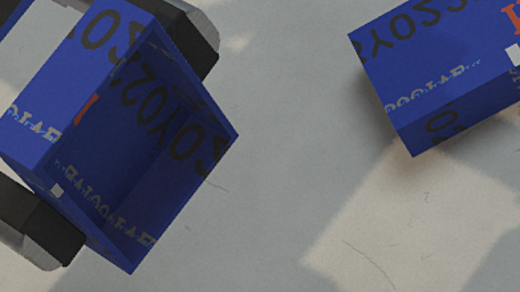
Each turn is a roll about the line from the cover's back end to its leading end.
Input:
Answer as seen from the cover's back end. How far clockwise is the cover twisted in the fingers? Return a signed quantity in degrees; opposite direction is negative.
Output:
-3

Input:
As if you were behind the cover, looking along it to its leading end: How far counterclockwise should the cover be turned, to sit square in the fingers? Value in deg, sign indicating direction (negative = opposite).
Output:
-3

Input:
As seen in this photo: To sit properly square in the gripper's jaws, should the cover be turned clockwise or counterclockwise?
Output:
counterclockwise

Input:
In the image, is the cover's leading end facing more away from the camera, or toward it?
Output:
toward

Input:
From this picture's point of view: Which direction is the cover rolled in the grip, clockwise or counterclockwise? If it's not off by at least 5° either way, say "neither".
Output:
neither
